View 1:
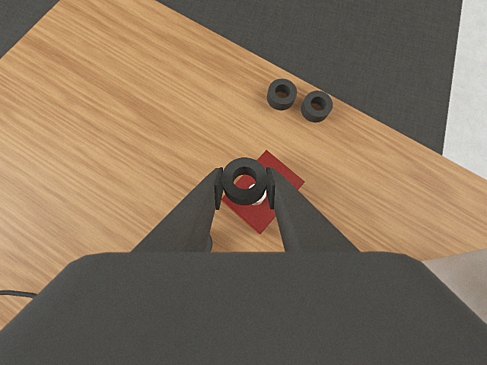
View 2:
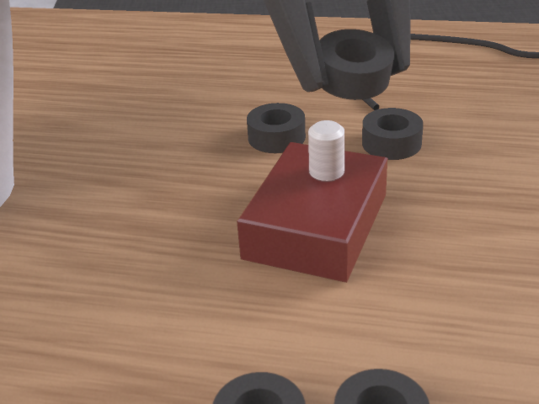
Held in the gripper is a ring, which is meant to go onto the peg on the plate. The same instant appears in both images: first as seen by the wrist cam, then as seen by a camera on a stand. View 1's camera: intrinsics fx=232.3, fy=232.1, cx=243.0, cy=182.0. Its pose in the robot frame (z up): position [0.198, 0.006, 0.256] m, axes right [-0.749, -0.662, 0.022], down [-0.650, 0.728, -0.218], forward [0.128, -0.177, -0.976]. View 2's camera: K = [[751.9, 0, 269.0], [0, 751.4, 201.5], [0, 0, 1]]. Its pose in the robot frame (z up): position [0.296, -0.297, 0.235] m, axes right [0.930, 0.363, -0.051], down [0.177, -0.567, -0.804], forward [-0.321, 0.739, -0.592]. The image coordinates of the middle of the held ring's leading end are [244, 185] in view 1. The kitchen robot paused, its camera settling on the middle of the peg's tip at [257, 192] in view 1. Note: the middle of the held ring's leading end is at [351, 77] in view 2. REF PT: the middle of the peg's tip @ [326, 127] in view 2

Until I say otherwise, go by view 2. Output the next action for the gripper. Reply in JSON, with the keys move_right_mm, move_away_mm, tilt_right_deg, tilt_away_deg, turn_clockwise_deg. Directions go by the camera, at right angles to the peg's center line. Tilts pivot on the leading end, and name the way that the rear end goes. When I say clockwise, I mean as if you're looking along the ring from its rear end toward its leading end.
{"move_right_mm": -10.5, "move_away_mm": -3.2, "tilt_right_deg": -6, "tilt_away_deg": 9, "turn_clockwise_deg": 0}
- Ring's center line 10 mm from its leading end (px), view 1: [244, 179]
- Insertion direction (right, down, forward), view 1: [-0.02, 0.22, 0.98]
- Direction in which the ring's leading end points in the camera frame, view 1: [0.01, 0.39, 0.92]
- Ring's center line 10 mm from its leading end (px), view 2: [354, 57]
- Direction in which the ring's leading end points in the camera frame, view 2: [-0.04, 0.70, 0.71]
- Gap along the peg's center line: 22 mm
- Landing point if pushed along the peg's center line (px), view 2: [350, 123]
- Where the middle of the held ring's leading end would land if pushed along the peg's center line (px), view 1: [243, 190]

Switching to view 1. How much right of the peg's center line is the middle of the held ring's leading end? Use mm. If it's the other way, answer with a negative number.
-11

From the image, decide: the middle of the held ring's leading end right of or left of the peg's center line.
Left
